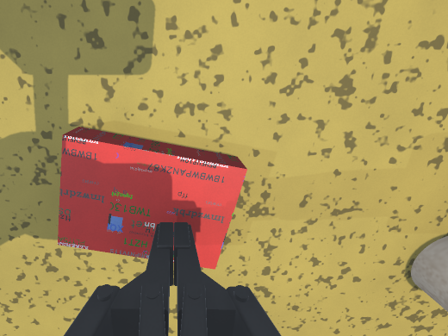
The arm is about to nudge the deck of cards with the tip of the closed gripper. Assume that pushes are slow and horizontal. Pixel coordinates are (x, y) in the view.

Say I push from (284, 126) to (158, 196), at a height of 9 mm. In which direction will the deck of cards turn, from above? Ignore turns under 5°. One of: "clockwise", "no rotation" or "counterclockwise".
clockwise
